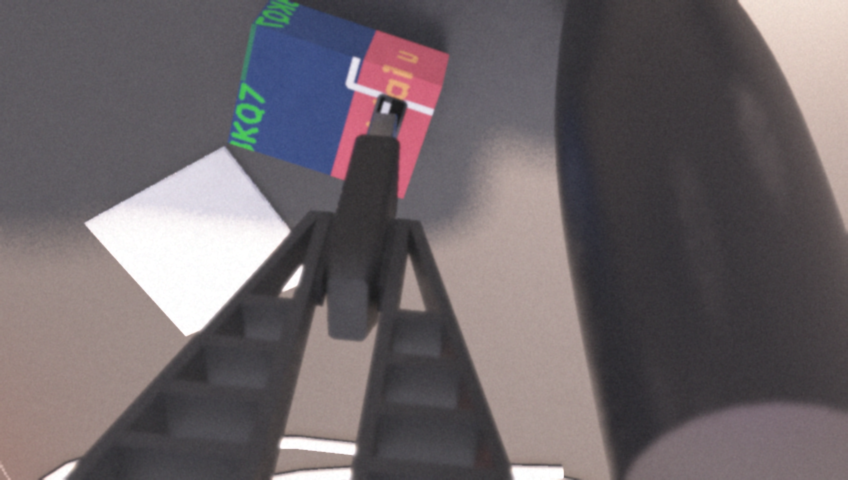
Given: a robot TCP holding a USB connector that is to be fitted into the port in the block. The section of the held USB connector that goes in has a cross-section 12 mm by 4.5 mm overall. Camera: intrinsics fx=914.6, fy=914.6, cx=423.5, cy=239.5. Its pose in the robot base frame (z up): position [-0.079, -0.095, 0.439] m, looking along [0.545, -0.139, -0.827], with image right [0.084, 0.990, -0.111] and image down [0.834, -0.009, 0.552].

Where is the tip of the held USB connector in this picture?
[384, 140]
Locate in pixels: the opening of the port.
[384, 126]
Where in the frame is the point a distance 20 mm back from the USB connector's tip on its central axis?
[371, 198]
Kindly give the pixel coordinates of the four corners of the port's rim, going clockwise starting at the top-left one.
[381, 95], [405, 103], [388, 156], [364, 148]
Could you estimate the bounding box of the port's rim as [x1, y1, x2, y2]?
[364, 95, 405, 156]
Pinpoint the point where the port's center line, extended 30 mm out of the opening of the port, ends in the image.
[359, 203]
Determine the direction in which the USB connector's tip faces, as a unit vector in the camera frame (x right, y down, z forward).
[0.07, -0.59, 0.81]
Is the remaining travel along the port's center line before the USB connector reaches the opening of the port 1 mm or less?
no
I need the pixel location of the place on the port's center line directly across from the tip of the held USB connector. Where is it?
[377, 149]
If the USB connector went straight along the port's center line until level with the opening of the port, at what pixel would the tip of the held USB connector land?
[391, 117]
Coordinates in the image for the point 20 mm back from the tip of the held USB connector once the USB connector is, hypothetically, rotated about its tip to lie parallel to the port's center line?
[367, 193]
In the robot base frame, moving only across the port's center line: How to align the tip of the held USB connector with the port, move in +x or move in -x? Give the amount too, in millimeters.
2 mm +x
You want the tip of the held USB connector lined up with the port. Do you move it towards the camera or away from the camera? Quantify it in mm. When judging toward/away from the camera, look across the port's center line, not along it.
2 mm away
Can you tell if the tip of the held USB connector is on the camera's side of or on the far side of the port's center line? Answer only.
camera's side
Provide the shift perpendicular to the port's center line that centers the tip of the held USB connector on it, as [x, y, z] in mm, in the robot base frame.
[1.9, -1.5, 0.0]
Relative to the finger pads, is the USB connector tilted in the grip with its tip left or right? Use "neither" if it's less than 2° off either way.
neither
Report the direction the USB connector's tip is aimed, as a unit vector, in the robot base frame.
[-0.05, -0.03, -1.00]
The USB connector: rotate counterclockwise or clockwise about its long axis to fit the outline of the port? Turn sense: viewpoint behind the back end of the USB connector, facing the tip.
clockwise
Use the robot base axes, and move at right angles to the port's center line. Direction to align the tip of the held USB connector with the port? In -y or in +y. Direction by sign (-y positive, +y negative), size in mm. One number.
2
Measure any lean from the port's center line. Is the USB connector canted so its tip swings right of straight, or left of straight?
Left
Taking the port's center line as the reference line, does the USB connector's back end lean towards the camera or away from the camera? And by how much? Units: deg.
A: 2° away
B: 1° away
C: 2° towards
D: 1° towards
A
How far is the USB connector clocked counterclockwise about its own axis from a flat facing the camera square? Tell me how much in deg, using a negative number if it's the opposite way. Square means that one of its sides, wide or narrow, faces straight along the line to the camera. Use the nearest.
9
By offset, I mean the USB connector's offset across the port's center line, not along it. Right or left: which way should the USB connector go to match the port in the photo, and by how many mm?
Left, 1 mm
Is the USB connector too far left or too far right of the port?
right
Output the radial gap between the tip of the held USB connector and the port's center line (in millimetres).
2
